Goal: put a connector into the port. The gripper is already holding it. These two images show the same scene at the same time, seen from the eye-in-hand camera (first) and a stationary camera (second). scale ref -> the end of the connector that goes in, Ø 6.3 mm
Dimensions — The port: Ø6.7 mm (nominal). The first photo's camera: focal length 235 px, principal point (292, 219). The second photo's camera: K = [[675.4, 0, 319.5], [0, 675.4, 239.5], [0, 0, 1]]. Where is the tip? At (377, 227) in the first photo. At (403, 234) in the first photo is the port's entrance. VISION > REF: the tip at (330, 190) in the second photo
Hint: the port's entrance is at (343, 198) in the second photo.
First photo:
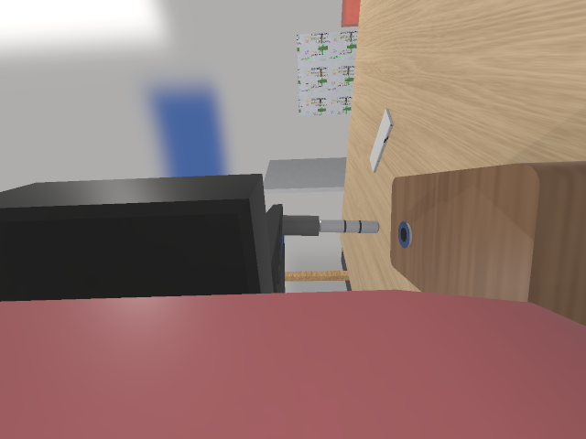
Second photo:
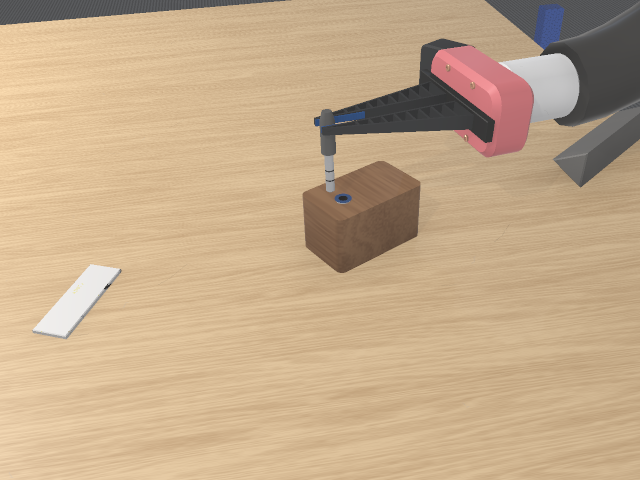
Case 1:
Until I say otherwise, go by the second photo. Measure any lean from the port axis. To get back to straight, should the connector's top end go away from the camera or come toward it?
Toward
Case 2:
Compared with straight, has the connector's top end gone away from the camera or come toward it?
Away
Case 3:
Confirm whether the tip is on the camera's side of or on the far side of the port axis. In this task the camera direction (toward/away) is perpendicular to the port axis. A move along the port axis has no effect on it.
Camera's side
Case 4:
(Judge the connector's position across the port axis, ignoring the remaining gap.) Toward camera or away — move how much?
3.7 mm away from the camera.
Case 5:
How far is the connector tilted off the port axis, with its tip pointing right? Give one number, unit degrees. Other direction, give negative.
1
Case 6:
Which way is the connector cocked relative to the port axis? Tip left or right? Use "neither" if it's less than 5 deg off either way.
neither
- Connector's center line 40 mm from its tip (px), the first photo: (298, 225)
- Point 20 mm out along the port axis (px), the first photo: (360, 235)
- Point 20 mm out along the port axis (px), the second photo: (342, 174)
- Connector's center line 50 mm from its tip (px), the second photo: (327, 125)
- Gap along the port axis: 8.9 mm
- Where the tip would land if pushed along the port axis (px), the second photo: (330, 201)
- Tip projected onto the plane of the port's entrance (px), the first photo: (395, 226)
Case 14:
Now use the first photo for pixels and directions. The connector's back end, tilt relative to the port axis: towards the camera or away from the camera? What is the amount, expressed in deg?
Towards, 1 deg
